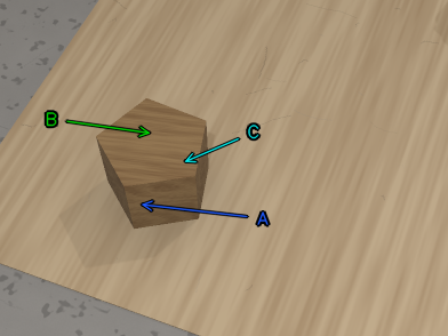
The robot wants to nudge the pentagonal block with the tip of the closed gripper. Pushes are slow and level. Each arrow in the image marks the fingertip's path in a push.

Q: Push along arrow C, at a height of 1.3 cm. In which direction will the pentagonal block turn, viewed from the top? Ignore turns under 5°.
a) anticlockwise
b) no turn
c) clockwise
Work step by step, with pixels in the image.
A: The push goes from (238, 138) to (186, 161).
In the image, it goes mostly left.
The center of mass is at (157, 165). Projected to the push's height, it's at (158, 173).
The push's line passes through the center of mass.
Pushing left, through the center of mass, slides it with almost no turn.
Answer: b
